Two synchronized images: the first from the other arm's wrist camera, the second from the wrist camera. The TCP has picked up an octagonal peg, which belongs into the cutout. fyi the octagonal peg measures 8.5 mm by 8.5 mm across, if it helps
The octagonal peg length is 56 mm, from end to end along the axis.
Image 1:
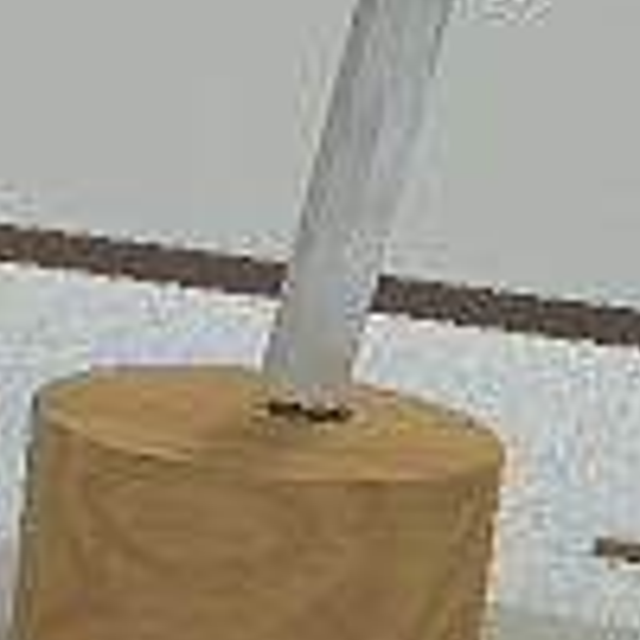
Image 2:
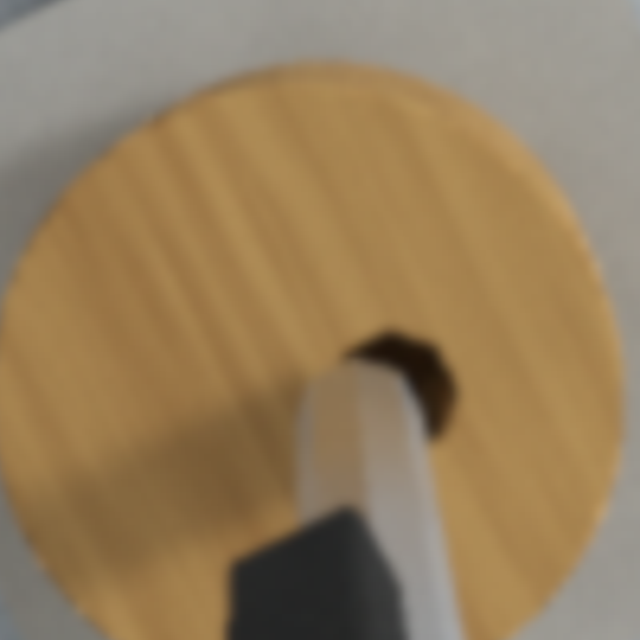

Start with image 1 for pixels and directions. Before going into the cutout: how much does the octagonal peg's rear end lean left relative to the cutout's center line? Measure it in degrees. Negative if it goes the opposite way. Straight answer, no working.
-8
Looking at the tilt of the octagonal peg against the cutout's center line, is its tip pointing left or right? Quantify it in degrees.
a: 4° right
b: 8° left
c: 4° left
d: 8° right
b
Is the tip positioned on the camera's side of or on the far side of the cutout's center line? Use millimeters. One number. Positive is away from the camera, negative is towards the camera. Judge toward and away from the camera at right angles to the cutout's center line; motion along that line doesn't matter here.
-3
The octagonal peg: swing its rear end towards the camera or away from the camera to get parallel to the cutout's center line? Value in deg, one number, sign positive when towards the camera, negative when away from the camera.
-1
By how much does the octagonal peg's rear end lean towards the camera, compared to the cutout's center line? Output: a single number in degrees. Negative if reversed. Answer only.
1
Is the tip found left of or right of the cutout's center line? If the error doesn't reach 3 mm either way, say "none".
none
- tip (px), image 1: (300, 393)
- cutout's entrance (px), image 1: (305, 409)
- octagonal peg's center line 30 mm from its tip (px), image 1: (376, 108)
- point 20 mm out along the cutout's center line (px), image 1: (327, 218)
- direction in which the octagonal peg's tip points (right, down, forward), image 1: [-0.23, 0.94, 0.27]
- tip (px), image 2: (357, 417)
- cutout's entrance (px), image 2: (393, 395)
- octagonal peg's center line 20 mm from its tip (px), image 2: (369, 519)
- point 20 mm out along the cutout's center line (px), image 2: (384, 458)
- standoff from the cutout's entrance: 2 mm
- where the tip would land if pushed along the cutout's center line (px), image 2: (359, 410)
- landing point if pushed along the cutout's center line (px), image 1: (298, 414)
